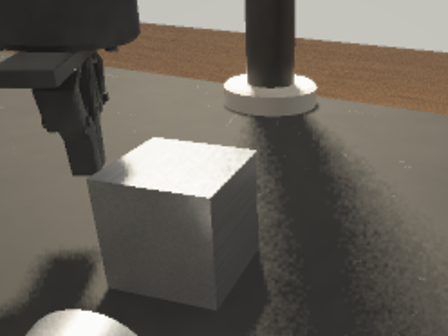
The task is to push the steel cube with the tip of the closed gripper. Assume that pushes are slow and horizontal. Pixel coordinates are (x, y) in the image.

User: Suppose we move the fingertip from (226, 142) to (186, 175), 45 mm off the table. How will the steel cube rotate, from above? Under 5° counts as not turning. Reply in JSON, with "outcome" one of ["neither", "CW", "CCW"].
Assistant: {"outcome": "neither"}
